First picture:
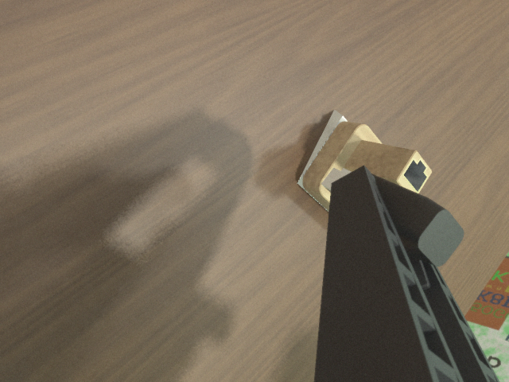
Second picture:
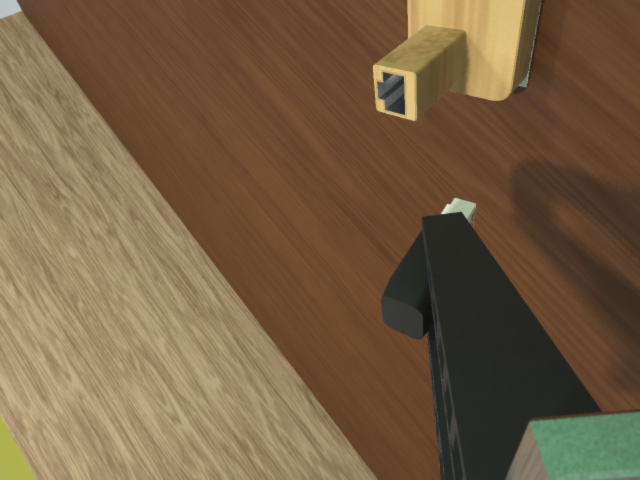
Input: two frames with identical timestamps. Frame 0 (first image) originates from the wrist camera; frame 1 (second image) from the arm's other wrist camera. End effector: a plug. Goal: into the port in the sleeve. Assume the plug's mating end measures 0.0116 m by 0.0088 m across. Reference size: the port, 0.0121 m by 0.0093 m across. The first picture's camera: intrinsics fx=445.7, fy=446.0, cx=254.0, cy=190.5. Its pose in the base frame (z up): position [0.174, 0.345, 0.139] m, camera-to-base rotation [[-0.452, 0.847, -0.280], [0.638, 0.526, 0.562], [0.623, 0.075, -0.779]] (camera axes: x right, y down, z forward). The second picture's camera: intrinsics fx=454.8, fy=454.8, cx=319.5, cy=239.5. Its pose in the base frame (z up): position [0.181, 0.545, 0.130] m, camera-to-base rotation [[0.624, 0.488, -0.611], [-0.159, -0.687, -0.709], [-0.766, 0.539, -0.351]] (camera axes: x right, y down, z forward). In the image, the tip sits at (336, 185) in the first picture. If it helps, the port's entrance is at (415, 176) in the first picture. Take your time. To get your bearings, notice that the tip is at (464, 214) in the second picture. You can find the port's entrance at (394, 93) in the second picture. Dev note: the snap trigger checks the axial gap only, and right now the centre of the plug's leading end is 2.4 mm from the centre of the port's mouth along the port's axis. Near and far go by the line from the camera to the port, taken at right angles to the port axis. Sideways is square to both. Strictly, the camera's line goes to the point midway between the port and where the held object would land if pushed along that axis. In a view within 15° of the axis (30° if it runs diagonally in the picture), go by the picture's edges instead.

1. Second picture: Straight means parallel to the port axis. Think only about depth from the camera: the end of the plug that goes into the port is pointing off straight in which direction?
Away from the camera
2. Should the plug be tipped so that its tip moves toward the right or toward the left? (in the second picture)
Its tip should move toward the right.
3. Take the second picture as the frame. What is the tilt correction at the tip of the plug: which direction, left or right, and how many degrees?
Right, 6°
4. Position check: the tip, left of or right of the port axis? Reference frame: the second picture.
right
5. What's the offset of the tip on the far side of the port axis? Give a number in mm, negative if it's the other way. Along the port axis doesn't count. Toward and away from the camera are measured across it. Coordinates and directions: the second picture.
13.5
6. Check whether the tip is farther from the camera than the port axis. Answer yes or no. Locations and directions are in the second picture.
yes
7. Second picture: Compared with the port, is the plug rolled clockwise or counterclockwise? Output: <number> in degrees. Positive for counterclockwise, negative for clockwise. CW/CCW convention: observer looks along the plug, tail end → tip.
0
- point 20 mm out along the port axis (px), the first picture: (462, 187)
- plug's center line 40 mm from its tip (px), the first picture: (432, 234)
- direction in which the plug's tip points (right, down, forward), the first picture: [-0.46, -0.32, 0.83]
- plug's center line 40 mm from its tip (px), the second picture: (406, 310)
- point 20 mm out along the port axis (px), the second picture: (352, 129)
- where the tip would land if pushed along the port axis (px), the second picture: (468, 209)
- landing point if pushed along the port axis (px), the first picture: (331, 183)
